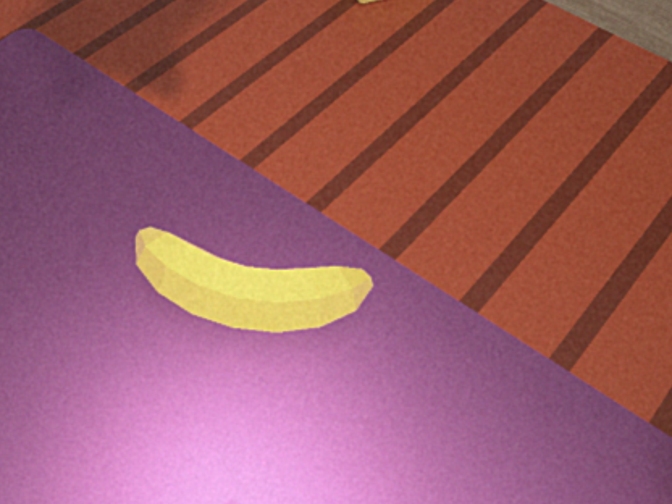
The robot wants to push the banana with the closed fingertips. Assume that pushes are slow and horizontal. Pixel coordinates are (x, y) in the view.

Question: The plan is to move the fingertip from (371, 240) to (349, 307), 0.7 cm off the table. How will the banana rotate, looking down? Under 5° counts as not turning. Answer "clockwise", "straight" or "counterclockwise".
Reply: clockwise
